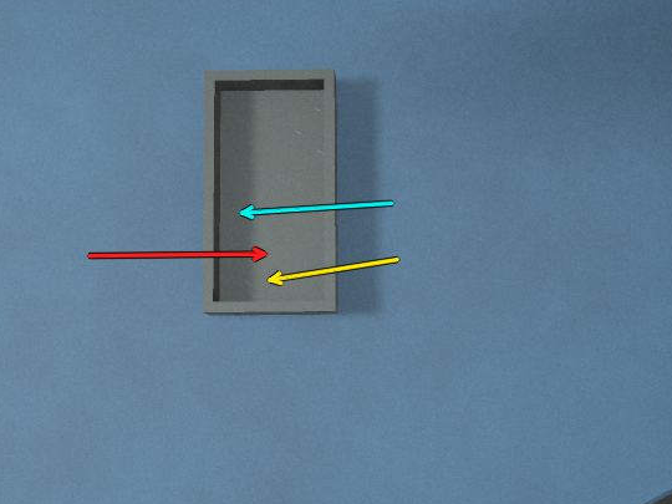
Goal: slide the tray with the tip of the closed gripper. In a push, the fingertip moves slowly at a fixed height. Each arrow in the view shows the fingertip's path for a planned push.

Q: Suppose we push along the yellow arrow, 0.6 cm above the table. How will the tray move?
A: It slides, and turns clockwise by about 35° (seen from above).
